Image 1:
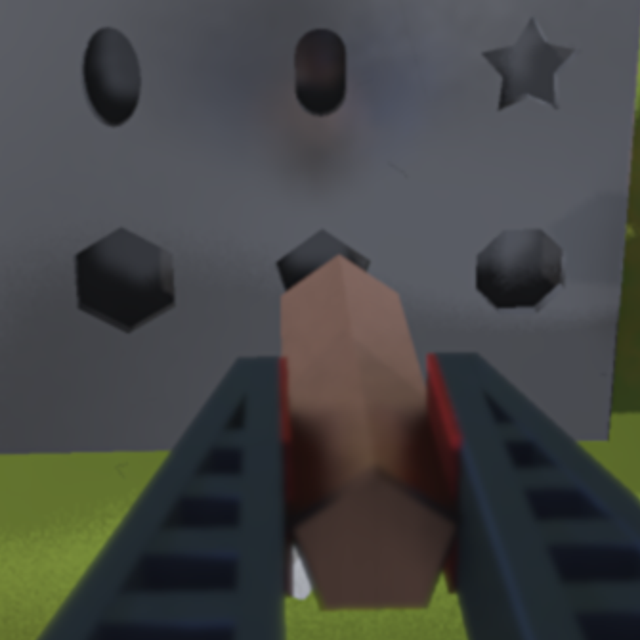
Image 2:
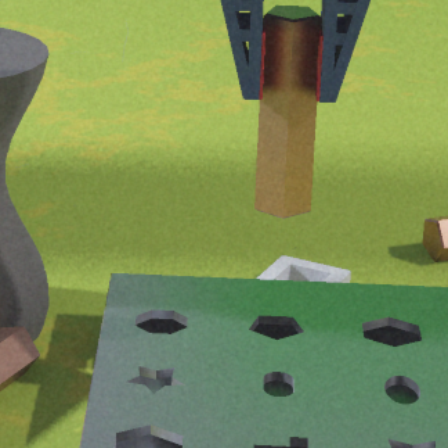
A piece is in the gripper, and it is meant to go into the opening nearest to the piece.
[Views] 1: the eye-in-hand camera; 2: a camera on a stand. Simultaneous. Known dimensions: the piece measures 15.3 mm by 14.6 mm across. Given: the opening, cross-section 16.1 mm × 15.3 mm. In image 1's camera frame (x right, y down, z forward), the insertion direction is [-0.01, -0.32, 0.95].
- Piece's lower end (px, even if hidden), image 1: (339, 311)
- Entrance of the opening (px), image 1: (322, 276)
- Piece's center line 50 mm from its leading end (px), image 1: (369, 514)
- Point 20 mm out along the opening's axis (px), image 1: (328, 322)
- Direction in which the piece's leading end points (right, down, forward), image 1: [-0.01, -0.32, 0.95]
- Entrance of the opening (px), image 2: (276, 326)
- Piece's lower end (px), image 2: (282, 208)
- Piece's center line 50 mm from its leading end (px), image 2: (291, 32)
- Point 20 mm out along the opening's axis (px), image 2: (279, 263)
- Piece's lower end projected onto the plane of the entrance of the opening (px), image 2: (275, 342)
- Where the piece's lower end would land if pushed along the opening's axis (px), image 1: (325, 218)
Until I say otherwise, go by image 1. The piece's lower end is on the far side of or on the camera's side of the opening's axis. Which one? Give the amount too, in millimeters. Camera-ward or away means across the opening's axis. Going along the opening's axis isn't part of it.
Camera's side, 10.0 mm
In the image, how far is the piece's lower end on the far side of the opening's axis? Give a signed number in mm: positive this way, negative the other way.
-10.0
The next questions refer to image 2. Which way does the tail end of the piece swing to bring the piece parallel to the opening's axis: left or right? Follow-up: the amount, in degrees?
0.0 degrees
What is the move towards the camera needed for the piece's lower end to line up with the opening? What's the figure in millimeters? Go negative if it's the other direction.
-10.2
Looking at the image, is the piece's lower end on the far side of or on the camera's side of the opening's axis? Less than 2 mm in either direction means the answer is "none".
Camera's side
